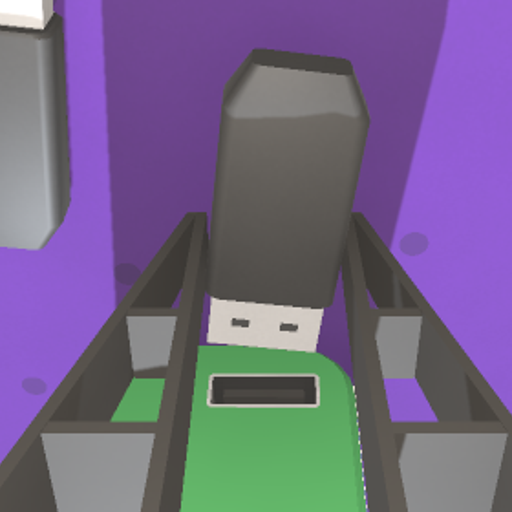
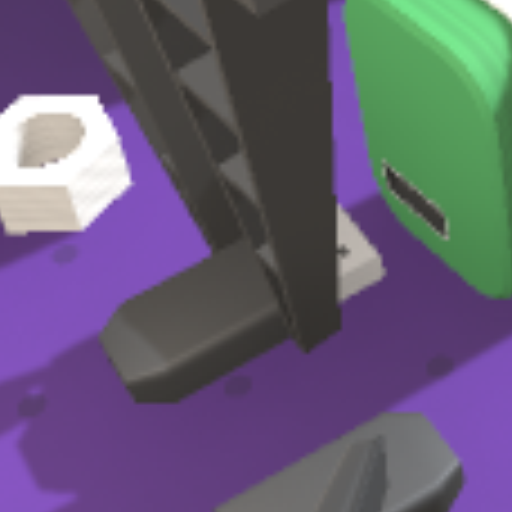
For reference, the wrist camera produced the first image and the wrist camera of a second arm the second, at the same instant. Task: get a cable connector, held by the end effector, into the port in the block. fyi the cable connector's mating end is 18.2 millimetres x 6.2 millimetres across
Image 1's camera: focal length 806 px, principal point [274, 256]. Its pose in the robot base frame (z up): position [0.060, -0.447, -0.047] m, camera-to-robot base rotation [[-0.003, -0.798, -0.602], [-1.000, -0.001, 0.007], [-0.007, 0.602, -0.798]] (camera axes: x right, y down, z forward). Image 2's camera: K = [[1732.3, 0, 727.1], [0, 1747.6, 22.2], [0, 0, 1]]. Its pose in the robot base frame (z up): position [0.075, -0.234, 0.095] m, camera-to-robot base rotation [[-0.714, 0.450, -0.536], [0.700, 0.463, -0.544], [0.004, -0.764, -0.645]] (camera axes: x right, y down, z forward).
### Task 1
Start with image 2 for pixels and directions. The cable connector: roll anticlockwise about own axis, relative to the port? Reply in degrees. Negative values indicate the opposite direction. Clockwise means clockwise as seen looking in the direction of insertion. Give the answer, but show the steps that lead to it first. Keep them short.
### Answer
Across its leading end, its midline runs from [337, 208] to [382, 265]
Matched to the port, that would run from [337, 208] to [382, 265]
So it's rolled about 0°
Answer: 0

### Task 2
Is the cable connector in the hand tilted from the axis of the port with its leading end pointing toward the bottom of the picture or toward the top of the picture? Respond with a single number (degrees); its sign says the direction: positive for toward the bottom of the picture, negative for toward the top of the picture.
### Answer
+3

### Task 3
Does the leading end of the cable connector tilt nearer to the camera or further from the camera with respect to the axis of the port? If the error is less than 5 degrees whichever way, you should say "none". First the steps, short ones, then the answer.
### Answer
If it were straight, the cable connector would be seen about 71° from end-on
It's seen about 79° from end-on
Its tail end leans 79 - 71 = 8° further from the camera, so its leading end points nearer to the camera
Answer: nearer
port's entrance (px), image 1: [263, 390]
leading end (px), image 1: [261, 336]
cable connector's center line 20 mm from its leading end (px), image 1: [276, 238]
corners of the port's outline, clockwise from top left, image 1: [212, 376], [315, 376], [316, 404], [210, 404]
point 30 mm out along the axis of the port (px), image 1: [261, 257]
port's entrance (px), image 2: [415, 200]
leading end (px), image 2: [359, 236]
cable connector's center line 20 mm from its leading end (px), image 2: [263, 289]
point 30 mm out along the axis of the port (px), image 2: [283, 283]
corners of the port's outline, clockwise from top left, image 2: [384, 163], [443, 213], [446, 238], [388, 188]
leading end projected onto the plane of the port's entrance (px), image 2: [416, 200]
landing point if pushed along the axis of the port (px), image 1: [262, 390]
